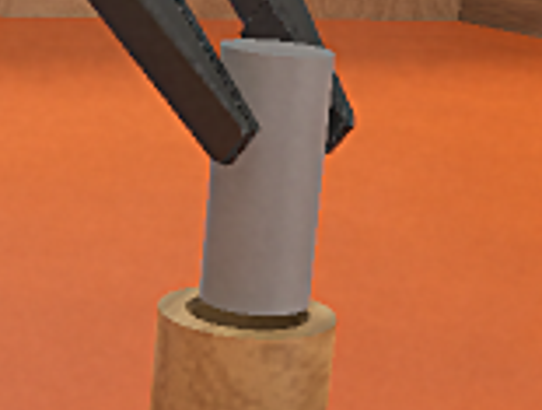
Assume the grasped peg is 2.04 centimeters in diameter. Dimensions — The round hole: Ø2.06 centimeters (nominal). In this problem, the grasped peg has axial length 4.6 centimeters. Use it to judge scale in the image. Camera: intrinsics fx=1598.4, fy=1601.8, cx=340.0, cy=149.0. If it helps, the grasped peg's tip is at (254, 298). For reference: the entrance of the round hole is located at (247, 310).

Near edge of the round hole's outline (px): (246, 327)
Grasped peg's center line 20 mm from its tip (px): (264, 192)
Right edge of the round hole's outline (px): (303, 315)
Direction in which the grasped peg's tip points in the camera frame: [-0.10, 0.98, 0.19]
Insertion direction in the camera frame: [-0.10, 0.98, 0.19]
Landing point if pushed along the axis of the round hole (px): (253, 309)
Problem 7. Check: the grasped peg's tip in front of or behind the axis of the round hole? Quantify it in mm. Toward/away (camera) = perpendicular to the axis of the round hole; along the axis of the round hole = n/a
Behind, 1.3 mm
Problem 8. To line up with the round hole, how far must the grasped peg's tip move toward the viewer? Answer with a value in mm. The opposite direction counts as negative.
1.3
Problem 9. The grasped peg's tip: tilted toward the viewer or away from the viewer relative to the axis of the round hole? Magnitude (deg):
0°
